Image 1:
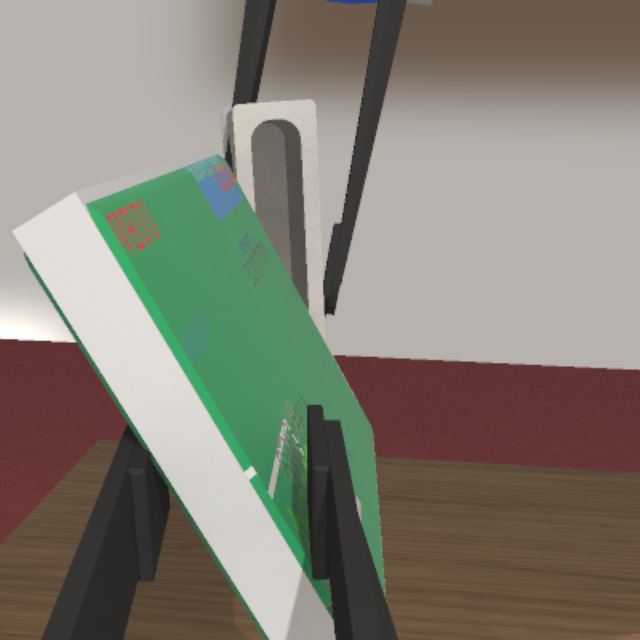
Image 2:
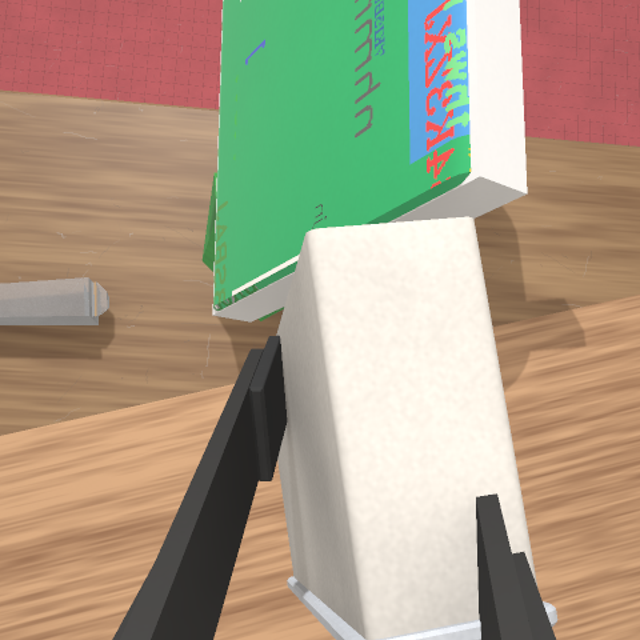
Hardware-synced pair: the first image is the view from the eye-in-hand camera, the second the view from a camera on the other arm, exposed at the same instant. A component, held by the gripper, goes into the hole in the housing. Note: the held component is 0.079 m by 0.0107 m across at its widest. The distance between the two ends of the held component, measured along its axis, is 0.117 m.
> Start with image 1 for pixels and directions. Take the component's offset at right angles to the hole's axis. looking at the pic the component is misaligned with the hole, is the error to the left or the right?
to the left
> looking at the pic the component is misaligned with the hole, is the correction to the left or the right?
to the right
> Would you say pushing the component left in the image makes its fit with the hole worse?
Yes
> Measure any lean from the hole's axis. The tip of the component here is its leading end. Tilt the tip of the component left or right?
Left
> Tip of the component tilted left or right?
Right
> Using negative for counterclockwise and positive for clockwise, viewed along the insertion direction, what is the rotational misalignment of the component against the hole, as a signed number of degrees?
-25.9°
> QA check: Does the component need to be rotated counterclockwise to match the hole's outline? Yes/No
No
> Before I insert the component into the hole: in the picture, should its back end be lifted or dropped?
Lifted
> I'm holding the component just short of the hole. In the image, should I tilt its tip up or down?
Down
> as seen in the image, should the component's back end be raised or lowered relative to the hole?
it should be raised.
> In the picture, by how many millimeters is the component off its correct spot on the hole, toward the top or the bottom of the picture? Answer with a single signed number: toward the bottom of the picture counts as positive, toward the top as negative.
+3 mm
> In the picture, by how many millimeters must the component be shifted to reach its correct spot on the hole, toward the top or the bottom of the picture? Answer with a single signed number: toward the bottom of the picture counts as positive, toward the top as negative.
-3 mm
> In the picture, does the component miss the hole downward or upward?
It misses downward in the picture.
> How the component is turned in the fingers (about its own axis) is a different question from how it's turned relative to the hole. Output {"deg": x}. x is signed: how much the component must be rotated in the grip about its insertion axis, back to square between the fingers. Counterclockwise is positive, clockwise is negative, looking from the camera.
{"deg": -28.3}
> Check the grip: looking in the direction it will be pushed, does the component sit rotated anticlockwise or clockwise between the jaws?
It sits rotated anticlockwise between the jaws.
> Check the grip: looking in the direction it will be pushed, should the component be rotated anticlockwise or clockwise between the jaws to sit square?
It should be rotated clockwise between the jaws.
